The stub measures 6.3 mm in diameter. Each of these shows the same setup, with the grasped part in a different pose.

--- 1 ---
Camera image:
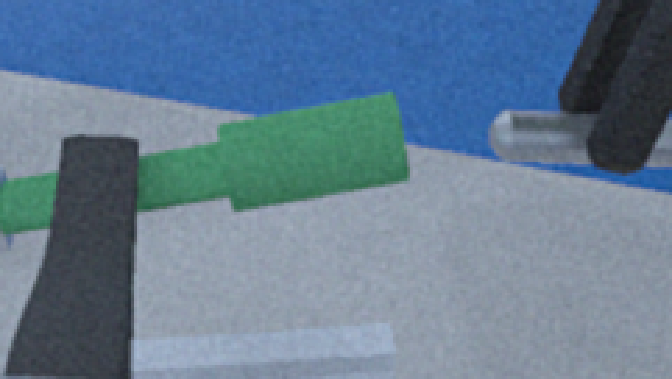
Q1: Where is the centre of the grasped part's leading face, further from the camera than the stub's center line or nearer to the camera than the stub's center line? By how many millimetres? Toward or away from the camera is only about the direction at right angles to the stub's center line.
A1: nearer, 1.7 mm

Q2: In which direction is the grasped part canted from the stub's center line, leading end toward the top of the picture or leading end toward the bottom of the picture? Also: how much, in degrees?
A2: up, 12.8 degrees

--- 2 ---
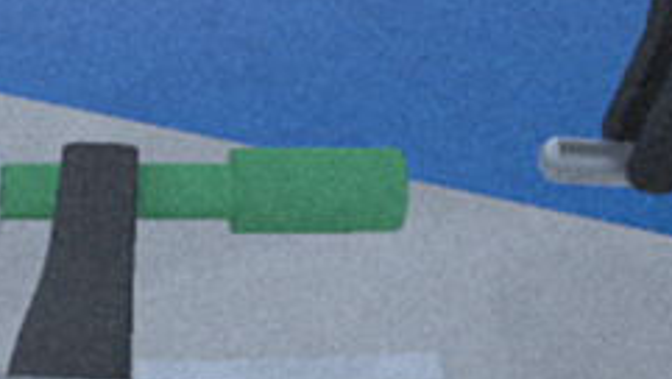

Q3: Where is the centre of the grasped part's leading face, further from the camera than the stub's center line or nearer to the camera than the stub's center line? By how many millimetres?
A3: nearer, 7.1 mm

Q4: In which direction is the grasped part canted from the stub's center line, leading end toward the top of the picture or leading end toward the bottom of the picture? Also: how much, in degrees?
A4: up, 4.2 degrees

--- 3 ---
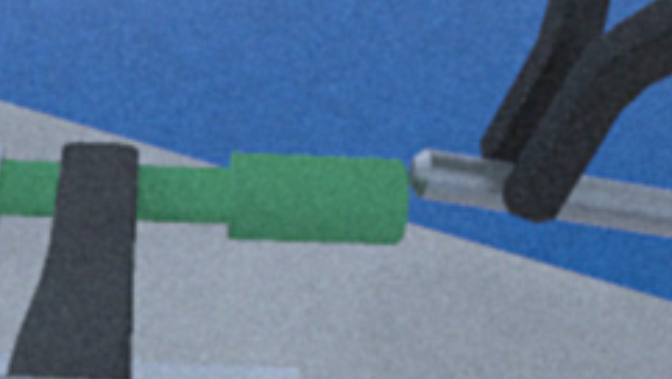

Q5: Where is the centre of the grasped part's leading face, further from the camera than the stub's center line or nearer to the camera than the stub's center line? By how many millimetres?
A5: further, 0.5 mm

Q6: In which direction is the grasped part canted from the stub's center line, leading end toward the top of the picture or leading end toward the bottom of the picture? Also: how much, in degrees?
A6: up, 6.7 degrees
